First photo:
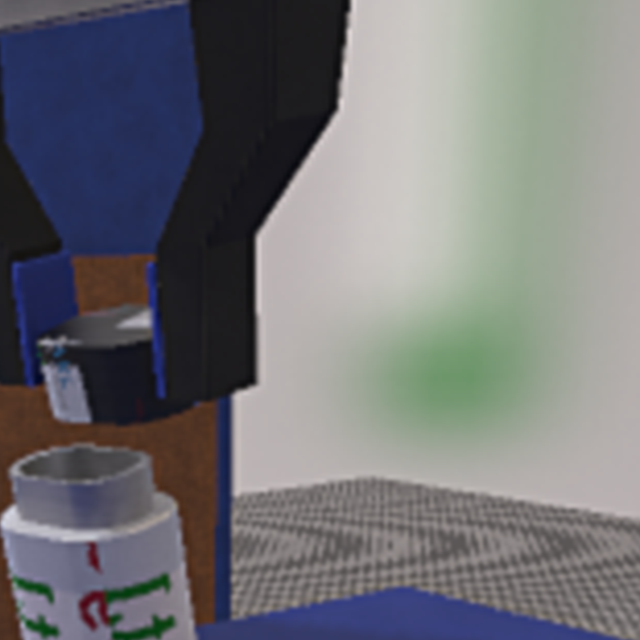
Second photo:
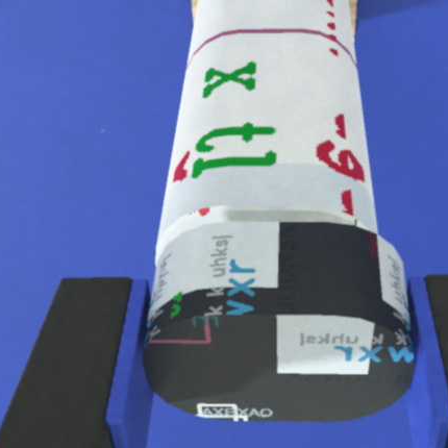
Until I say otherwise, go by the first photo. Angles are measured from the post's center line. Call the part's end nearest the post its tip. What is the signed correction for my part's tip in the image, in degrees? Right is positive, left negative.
-4°

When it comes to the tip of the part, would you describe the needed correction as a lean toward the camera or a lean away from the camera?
Toward

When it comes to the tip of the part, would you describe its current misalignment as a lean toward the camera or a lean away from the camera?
Away

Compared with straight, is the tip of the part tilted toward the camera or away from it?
The tip is tilted 2° away from the camera.

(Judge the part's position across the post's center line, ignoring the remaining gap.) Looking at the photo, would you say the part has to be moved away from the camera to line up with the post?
No

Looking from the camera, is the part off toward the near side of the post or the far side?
Far side

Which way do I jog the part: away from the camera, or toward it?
toward

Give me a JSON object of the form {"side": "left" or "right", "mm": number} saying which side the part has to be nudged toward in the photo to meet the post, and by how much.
{"side": "left", "mm": 12.3}

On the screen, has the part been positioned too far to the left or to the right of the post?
It has been positioned too far to the right.

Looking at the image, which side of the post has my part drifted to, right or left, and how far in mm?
Right, 12.3 mm
